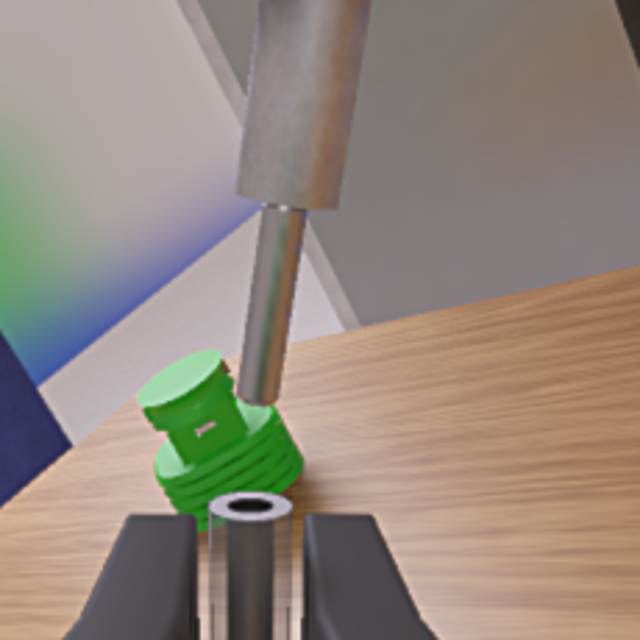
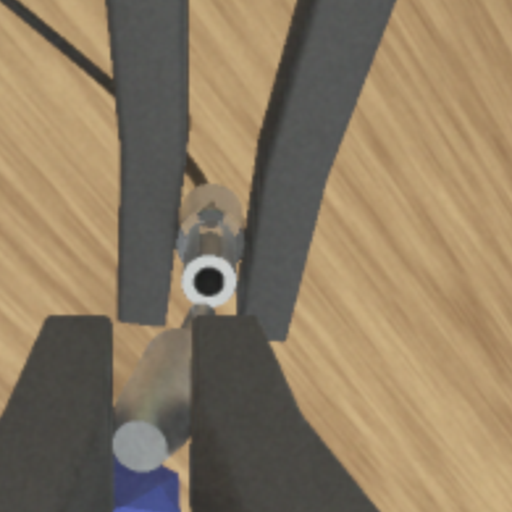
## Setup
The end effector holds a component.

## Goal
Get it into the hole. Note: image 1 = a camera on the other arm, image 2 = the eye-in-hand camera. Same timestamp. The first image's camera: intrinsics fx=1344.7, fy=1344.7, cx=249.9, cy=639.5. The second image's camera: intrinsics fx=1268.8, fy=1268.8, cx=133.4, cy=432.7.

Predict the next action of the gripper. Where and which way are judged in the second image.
Swing the component's rear end 8.2 degrees to the right, pivoting on its tip. Shift the component 1 mm to the right and 2 mm toward the viewer. Then slide it straight in.
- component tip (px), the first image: (256, 402)
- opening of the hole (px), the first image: (250, 506)
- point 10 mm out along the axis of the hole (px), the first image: (250, 401)
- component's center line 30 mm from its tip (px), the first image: (308, 50)
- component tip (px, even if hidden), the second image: (202, 315)
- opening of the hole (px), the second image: (209, 281)
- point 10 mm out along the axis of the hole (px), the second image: (208, 304)
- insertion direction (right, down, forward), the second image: [0.06, -0.42, 0.91]
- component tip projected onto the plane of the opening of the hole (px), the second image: (203, 293)
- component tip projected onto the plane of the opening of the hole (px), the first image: (256, 499)

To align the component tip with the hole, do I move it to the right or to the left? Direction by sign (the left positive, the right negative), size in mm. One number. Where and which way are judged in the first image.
1

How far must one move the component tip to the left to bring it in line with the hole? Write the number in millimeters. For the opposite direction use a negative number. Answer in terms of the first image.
1
